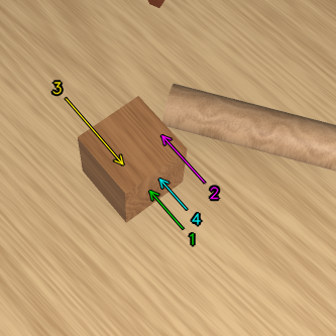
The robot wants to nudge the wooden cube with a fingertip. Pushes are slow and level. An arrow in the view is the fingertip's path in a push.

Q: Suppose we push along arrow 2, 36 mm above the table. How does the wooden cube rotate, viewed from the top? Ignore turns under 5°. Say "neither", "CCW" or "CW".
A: CCW
